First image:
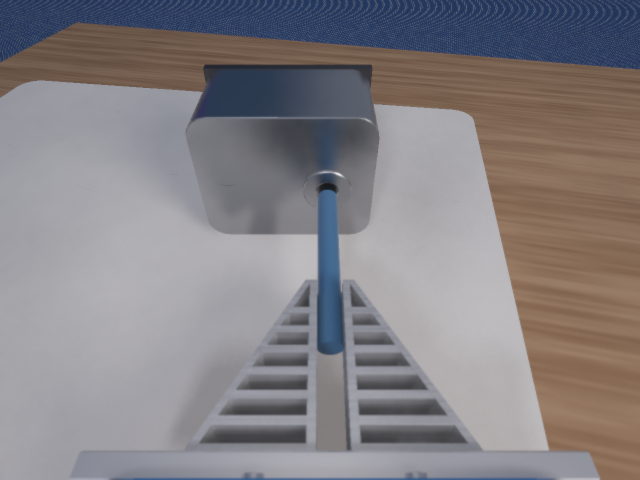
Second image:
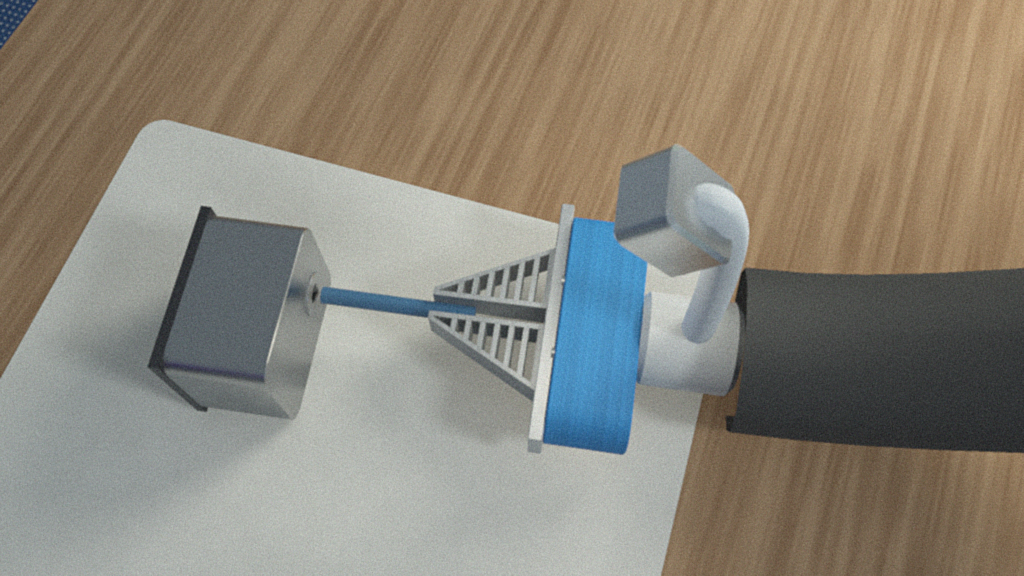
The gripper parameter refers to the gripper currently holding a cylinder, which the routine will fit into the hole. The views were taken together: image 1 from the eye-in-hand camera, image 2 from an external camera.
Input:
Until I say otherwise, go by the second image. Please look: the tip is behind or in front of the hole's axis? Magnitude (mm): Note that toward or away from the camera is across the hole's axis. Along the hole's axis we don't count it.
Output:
0 mm
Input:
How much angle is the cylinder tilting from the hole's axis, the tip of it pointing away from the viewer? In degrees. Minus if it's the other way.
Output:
0
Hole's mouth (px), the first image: [327, 192]
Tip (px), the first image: [327, 197]
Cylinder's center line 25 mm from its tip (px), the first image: [328, 240]
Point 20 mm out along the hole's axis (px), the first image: [327, 224]
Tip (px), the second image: [322, 294]
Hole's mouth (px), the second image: [315, 293]
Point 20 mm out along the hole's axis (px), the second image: [358, 299]
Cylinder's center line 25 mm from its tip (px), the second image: [377, 302]
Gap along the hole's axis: 4 mm
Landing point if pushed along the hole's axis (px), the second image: [315, 293]
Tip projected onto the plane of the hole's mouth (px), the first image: [327, 192]
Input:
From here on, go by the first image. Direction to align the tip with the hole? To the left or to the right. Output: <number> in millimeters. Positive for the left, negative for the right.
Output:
0
